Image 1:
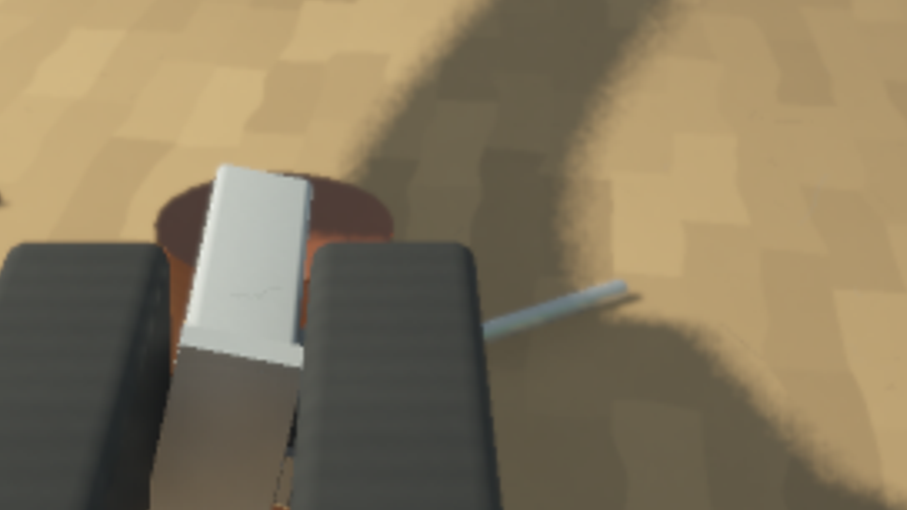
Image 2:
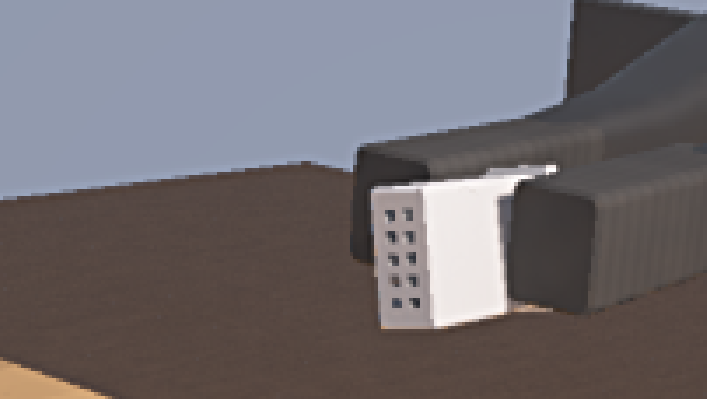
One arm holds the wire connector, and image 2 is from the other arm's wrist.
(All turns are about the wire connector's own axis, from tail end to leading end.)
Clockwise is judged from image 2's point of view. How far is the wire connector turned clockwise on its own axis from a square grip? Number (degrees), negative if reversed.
-12
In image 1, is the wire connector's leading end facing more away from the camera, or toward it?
Away
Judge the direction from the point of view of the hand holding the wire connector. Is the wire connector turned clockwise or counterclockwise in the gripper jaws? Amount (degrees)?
12° clockwise
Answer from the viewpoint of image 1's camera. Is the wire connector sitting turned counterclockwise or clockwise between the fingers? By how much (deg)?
12° clockwise
